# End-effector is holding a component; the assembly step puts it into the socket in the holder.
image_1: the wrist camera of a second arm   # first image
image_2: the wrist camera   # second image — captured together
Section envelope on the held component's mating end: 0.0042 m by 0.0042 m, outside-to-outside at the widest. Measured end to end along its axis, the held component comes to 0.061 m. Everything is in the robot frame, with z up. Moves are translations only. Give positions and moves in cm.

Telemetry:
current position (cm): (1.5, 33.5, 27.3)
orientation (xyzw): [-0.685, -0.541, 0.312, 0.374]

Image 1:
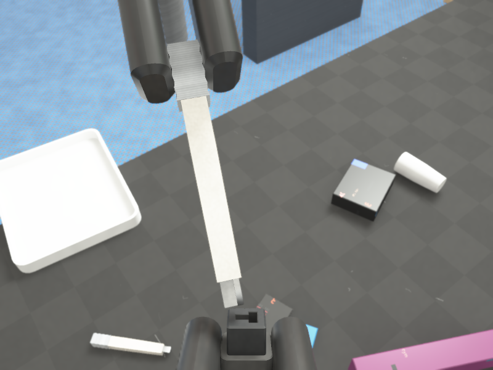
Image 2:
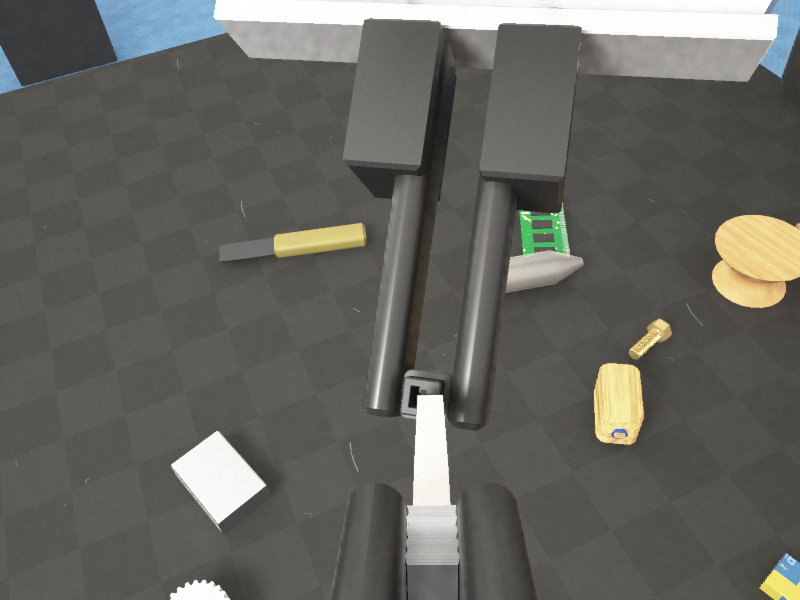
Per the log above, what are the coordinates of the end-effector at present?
(1.5, 33.5, 27.3)
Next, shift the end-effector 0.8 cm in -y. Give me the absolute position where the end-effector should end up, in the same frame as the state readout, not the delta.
(1.5, 32.7, 27.3)
